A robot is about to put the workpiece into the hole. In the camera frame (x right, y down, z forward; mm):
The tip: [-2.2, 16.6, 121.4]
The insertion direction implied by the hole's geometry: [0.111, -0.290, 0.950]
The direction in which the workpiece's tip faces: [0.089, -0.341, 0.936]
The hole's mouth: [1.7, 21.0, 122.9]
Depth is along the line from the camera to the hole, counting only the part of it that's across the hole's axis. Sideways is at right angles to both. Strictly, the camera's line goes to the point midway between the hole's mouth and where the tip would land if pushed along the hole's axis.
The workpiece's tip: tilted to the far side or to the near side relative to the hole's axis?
Near side

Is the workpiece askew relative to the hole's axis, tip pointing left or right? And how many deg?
1.9° left

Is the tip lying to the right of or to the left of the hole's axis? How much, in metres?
0.0048 m left

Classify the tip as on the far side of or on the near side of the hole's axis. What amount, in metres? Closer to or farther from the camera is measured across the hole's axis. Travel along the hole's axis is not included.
0.0036 m to the near side
